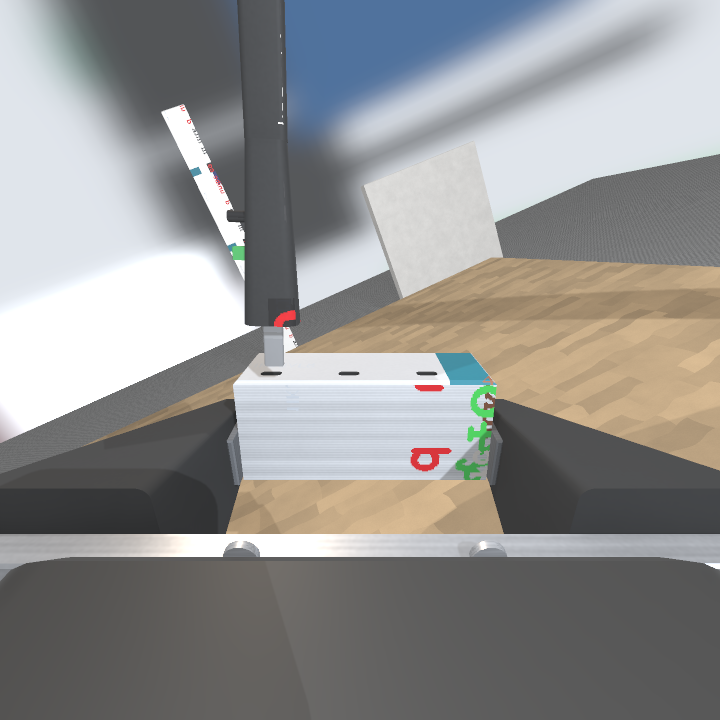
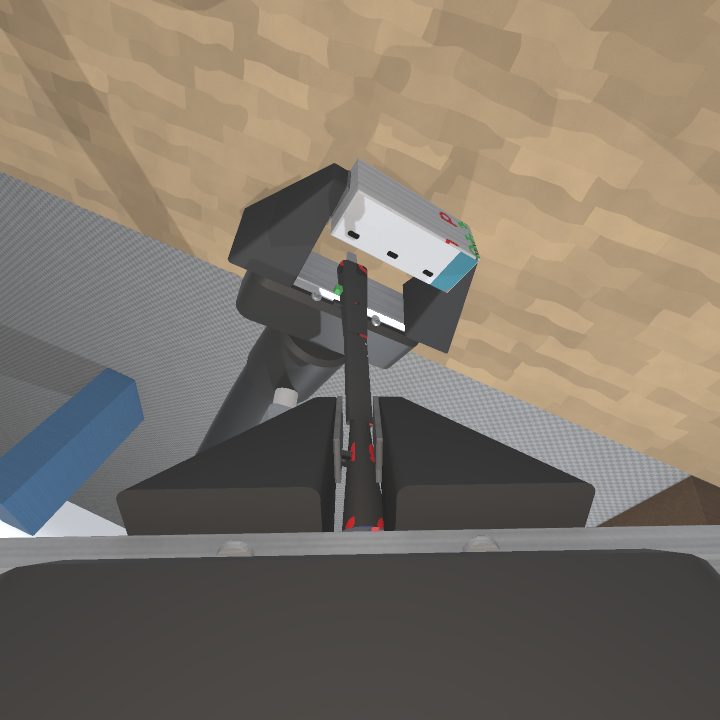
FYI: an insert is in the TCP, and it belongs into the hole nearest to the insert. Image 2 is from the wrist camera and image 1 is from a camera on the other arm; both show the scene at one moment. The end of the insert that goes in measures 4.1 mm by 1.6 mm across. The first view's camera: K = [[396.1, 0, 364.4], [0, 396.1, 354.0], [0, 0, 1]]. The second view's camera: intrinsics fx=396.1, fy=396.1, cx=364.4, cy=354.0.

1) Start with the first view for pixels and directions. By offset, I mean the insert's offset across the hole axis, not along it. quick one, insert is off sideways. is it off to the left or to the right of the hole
to the right
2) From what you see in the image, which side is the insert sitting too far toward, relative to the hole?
The right
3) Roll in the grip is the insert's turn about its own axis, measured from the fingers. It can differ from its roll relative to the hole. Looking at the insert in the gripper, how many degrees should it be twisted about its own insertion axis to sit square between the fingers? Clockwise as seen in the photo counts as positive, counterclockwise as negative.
-28.0°
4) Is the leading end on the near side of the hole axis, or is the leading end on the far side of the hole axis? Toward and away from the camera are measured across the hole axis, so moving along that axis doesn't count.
near side
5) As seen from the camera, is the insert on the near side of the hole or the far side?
near
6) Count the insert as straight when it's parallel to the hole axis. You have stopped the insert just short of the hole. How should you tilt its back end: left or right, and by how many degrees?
Left, 2.0°
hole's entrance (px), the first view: [271, 373]
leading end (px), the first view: [274, 365]
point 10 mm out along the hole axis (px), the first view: [268, 332]
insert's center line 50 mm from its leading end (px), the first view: [264, 102]
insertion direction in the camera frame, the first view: [0.00, 0.95, 0.31]
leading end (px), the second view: [351, 254]
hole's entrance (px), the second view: [353, 234]
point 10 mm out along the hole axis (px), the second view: [353, 250]
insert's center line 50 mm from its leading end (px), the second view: [356, 353]
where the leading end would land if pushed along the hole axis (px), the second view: [351, 248]
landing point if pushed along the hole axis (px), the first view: [275, 382]
